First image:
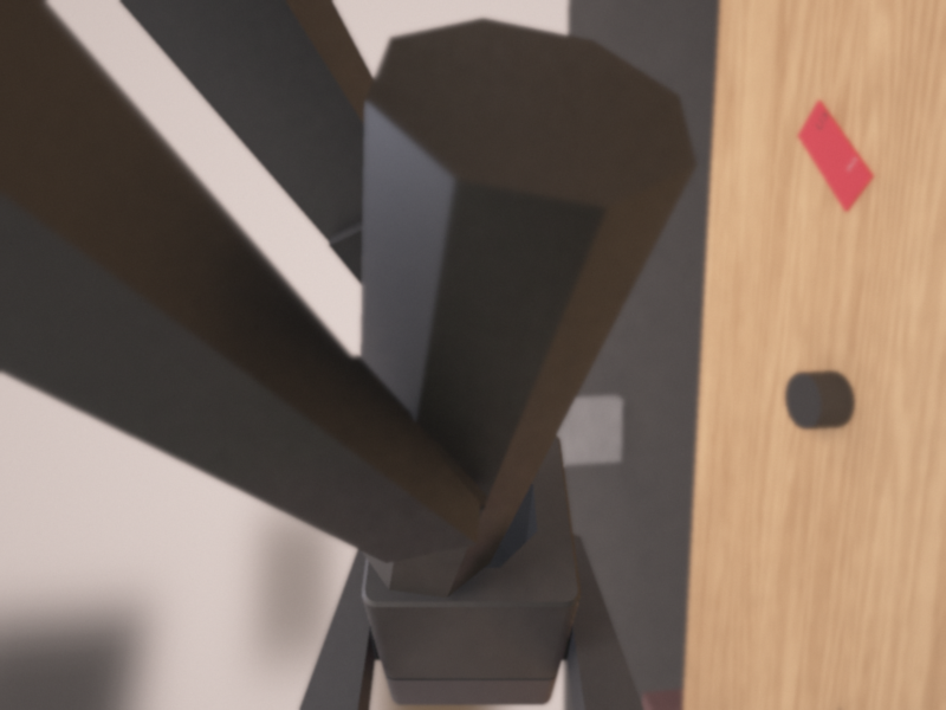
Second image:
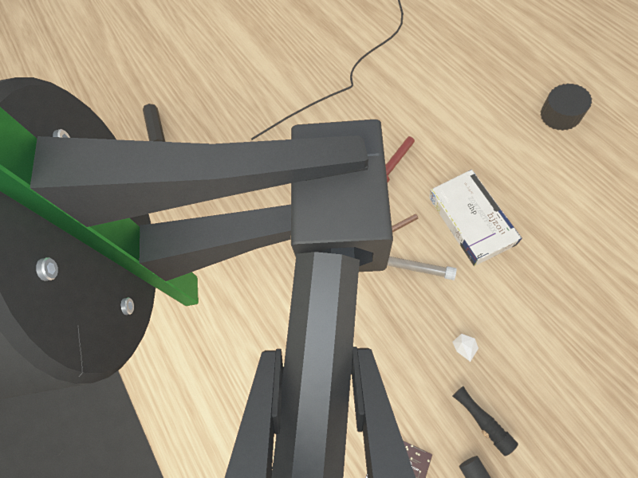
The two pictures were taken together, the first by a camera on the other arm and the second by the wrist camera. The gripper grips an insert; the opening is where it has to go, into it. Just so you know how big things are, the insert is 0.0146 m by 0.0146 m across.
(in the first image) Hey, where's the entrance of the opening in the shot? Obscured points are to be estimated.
[471, 507]
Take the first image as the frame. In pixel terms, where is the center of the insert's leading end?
[427, 526]
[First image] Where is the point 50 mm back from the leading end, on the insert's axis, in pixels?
[532, 111]
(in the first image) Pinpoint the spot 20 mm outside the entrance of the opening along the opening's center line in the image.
[471, 391]
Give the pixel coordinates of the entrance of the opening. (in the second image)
[342, 258]
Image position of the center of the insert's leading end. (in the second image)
[327, 259]
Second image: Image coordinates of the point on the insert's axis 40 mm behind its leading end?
[310, 442]
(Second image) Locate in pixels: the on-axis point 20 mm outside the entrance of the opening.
[346, 340]
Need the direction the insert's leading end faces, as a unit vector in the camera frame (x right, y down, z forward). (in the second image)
[0.10, -0.97, 0.23]
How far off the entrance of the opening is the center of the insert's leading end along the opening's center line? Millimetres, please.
1.7 mm
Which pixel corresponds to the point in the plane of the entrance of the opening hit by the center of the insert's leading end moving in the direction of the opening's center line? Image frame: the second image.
[327, 252]
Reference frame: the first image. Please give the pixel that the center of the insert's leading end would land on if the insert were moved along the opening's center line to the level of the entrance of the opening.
[428, 534]
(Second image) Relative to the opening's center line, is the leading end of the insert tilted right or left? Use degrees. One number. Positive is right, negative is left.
7
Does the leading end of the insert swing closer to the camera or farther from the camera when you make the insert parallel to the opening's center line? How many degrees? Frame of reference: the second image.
Farther, 9°
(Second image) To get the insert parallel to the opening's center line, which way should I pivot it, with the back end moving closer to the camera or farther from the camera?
Closer
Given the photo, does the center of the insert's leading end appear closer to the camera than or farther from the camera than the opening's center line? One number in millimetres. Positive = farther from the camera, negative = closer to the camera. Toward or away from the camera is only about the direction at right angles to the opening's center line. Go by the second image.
-4.8
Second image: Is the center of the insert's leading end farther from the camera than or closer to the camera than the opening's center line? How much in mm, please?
Closer, 4.8 mm
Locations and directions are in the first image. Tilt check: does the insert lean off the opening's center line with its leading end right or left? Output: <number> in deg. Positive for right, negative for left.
-8
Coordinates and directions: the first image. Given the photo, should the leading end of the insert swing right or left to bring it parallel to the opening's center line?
Right
